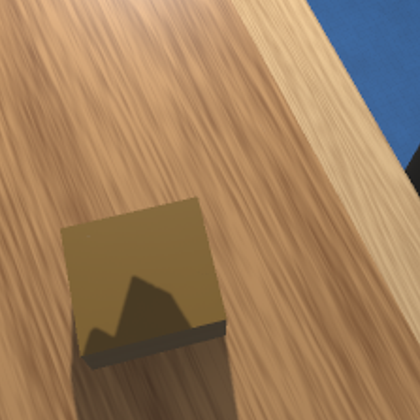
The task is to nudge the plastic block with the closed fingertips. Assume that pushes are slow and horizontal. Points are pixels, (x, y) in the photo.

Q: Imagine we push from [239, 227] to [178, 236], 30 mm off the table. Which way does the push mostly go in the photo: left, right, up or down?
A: left

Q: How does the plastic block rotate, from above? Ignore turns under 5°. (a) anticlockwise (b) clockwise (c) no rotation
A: a
